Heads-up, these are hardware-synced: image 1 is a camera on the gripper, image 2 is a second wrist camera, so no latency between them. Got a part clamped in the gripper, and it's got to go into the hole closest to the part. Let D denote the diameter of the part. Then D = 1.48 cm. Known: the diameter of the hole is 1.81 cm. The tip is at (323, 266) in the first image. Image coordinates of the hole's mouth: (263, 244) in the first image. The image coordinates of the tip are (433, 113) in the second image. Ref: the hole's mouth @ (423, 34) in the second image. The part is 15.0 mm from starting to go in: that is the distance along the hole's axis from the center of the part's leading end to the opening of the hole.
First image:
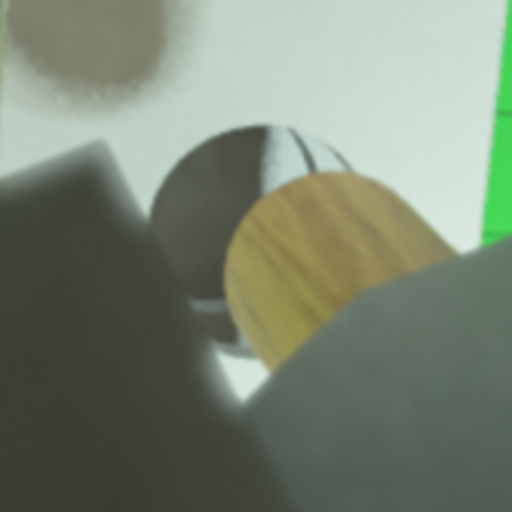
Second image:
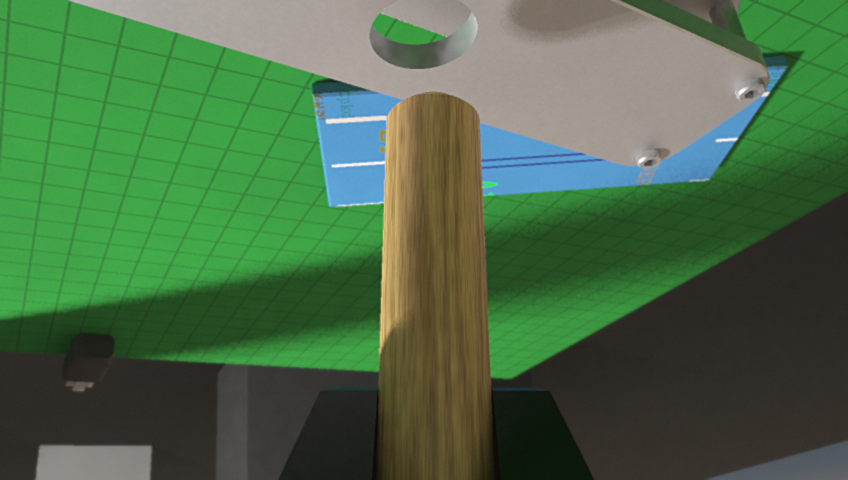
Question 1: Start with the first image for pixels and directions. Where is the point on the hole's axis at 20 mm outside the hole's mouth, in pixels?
(317, 290)
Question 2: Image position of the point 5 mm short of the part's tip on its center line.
(339, 286)
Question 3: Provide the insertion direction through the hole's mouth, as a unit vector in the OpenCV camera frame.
[-0.30, -0.28, 0.91]
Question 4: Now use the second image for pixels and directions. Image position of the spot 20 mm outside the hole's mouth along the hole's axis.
(436, 133)
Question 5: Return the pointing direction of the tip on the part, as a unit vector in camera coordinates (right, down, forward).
[0.00, -0.88, 0.48]
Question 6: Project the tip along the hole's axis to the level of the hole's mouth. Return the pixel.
(423, 40)
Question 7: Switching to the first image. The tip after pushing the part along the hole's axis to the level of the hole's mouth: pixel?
(282, 234)
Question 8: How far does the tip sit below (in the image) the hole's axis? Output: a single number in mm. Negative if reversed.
-0.7
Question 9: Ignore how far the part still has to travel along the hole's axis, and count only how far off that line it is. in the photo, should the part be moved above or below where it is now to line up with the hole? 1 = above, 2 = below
2
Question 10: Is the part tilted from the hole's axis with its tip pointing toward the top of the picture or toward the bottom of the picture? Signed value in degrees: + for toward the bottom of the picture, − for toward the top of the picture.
-6
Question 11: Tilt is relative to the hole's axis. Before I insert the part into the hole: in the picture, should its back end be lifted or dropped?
Lifted
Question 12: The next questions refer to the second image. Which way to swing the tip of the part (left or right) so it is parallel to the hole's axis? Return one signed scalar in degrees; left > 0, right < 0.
6
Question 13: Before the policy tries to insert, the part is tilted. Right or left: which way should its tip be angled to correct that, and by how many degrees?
Left, 6 degrees
